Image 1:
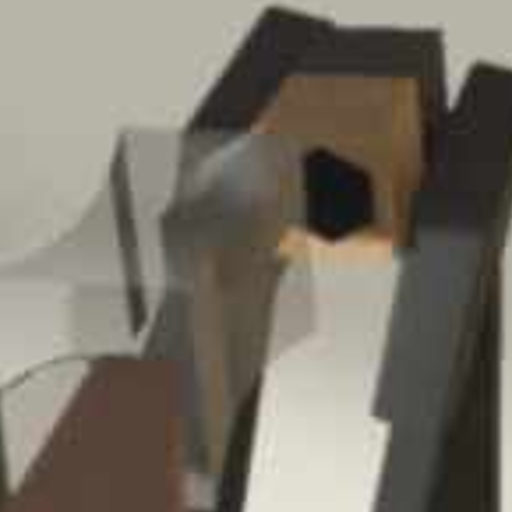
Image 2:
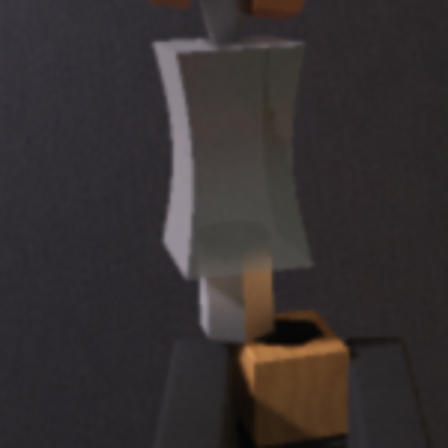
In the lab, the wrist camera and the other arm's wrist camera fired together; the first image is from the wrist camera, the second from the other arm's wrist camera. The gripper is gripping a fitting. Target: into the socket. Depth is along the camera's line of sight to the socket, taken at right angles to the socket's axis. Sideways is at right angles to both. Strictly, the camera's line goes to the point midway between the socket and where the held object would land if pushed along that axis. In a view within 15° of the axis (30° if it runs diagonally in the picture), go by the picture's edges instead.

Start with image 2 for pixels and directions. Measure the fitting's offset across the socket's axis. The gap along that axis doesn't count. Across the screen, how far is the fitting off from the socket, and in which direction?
6.1 mm to the left
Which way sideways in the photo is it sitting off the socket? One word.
left
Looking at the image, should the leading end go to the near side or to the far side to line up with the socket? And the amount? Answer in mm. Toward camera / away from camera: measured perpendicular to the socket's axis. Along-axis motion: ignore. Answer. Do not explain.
Near side, 0.2 mm
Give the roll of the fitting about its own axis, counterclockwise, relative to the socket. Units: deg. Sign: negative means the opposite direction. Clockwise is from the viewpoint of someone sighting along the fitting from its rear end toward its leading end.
-1
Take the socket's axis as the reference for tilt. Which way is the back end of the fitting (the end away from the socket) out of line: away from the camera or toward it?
Away from the camera
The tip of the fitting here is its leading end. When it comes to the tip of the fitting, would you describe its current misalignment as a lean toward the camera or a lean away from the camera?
Toward
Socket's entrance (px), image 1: (326, 196)
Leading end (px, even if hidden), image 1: (259, 179)
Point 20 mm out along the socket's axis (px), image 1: (255, 316)
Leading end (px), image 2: (237, 330)
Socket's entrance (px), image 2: (286, 332)
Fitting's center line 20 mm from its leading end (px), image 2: (230, 174)
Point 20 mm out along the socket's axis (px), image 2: (282, 178)
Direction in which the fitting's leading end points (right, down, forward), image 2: [0.04, 0.99, 0.12]
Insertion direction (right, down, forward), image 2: [0.03, 0.99, 0.17]
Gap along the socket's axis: 0.4 mm
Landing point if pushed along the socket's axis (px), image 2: (237, 333)
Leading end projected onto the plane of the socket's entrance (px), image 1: (260, 177)
